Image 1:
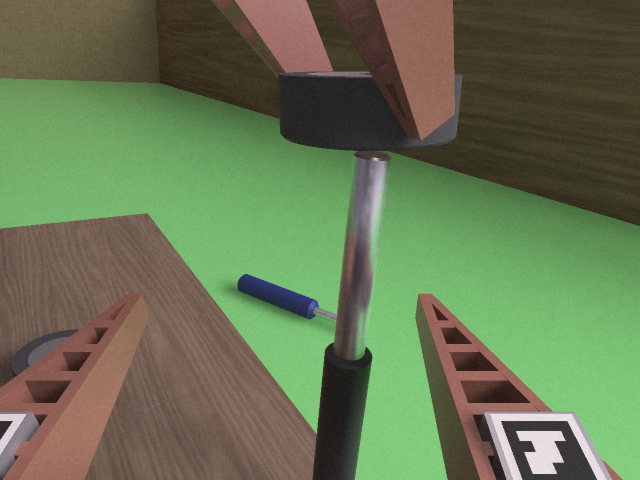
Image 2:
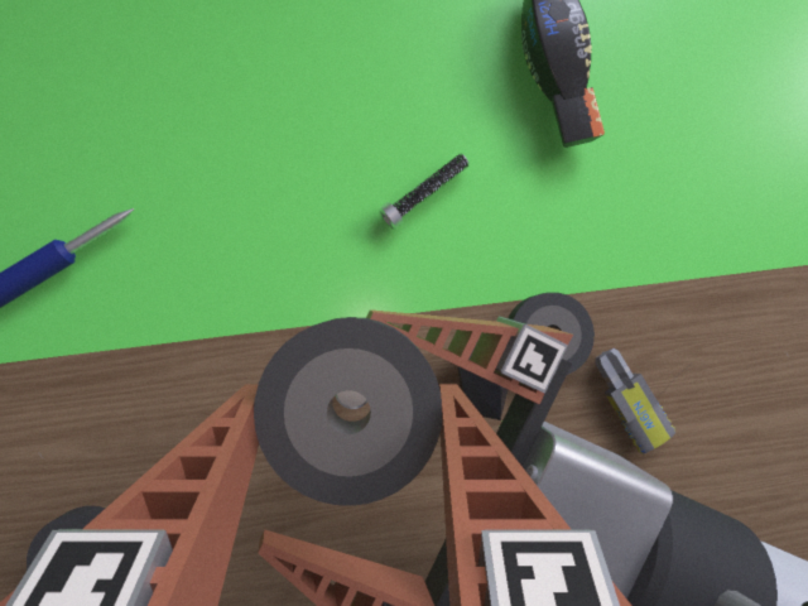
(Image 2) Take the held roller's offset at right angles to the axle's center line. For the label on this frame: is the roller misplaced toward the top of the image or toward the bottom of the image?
Bottom
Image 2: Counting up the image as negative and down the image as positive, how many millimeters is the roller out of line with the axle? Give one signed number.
+2.1 mm
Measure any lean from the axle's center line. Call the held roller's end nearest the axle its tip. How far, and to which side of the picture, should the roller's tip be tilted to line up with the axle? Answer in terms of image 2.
2° to the left
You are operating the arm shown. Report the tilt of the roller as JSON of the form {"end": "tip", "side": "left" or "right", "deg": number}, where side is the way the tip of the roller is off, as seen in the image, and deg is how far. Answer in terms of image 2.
{"end": "tip", "side": "right", "deg": 2}
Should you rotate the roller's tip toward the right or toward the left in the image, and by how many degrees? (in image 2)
Toward the left, 2°
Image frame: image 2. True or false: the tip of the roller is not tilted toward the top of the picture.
False
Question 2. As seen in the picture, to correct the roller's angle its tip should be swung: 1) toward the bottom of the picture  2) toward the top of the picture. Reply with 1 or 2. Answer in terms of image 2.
1
